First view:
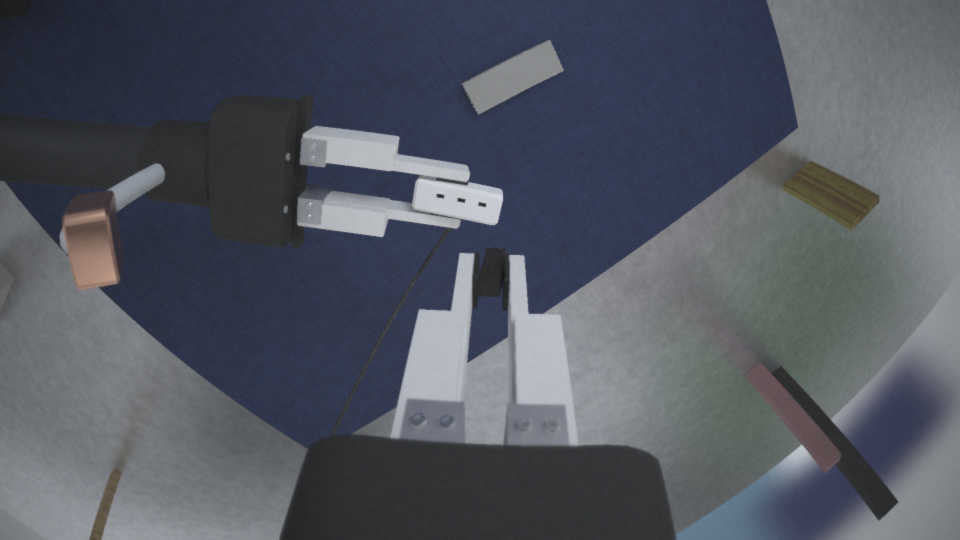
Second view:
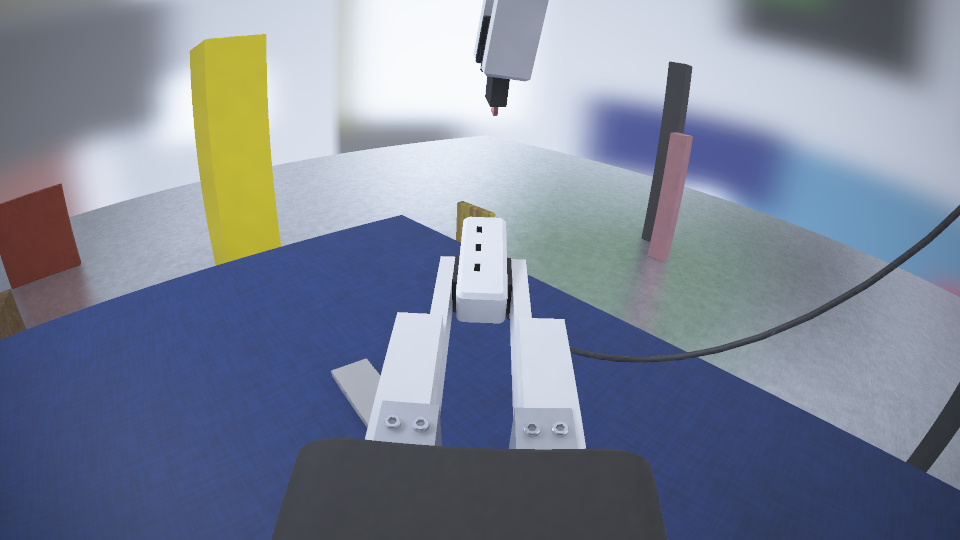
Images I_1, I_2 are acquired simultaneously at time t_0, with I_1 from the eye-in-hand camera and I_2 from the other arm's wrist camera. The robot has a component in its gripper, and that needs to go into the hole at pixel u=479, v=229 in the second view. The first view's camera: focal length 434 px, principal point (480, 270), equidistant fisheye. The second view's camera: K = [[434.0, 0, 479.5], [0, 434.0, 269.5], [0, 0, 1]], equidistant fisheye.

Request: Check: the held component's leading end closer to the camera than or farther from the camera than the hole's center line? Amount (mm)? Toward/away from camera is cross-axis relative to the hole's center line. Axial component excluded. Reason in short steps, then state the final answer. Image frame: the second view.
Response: The second view: tip at (494, 113), hole at (479, 229)
The first view: tip at (497, 249), hole at (482, 204)
Let g be the gap along the axis, d the offset away from the second view's camera, and s the offset to the right in the second view
s ≈ 4.6 mm
In the second view it looks 49.9 mm out along the axis: 0.8 g + 0.6 d - 0.01 s = 49.9
In the first view it looks 11.1 mm across the axis (right is positive): 1.0 d - 0.07 s = 11.1
Solving: g = 53.9 mm, d = 11.4 mm
Answer: 11.4 mm farther
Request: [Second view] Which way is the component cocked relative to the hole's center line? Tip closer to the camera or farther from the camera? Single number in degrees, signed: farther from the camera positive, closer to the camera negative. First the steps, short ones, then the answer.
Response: If it were straight, the component would be seen about 68° from end-on
It's seen about 64° from end-on
Its back end leans 68 - 64 = 4° closer to the camera, so its tip points farther from the camera
Answer: 4
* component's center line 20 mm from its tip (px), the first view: (493, 267)
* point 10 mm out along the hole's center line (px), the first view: (481, 209)
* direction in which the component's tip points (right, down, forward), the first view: [0.13, -0.48, 0.87]
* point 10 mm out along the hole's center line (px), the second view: (479, 212)
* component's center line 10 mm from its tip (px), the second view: (496, 92)
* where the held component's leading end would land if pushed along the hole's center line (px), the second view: (489, 215)
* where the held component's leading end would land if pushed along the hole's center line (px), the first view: (498, 215)
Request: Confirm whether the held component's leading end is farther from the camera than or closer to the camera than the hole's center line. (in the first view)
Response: farther
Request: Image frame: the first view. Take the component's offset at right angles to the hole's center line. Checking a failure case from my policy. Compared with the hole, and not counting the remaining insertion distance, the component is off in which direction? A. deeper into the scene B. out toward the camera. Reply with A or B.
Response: A
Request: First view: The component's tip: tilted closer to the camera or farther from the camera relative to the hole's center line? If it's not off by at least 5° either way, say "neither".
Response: neither
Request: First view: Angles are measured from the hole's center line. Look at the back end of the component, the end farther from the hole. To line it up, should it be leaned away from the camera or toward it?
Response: Toward it
